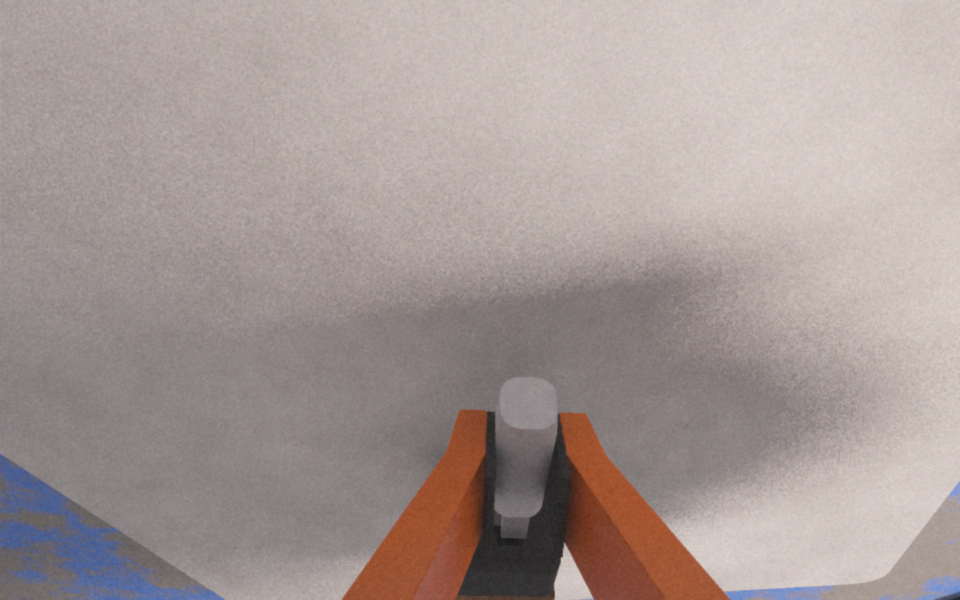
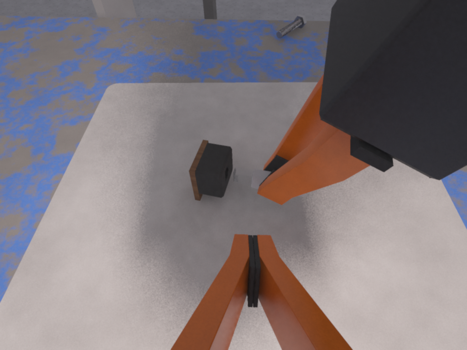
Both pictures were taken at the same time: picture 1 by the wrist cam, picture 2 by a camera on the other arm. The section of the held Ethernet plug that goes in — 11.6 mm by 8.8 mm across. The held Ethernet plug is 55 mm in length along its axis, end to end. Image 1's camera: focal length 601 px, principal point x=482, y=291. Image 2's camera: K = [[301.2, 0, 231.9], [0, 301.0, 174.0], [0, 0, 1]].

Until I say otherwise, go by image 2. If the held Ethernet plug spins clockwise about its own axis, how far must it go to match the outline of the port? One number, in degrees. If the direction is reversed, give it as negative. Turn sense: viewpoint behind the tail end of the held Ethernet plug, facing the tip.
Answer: -1
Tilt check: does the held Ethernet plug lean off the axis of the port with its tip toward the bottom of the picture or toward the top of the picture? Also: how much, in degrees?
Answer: 0 deg
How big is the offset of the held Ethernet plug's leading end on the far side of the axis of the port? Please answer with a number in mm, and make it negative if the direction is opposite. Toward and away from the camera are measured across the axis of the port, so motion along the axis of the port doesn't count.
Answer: -1.1
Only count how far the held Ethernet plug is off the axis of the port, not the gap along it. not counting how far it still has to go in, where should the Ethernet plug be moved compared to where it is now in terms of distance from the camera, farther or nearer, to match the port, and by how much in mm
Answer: farther, 1.1 mm
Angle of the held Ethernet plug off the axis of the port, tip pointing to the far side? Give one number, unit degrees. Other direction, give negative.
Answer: 0
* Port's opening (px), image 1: x=509, y=523
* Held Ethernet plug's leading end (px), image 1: x=513, y=517
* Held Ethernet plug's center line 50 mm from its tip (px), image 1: x=526, y=416
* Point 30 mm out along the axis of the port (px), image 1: x=516, y=472
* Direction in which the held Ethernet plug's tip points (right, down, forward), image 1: [-0.02, 0.70, 0.72]
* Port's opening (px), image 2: x=226, y=173
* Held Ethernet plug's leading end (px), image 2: x=234, y=174
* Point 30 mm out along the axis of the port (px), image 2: x=263, y=180
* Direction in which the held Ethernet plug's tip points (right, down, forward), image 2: [-0.97, -0.18, 0.18]
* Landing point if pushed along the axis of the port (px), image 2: x=226, y=173
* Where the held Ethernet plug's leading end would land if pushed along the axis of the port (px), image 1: x=511, y=527
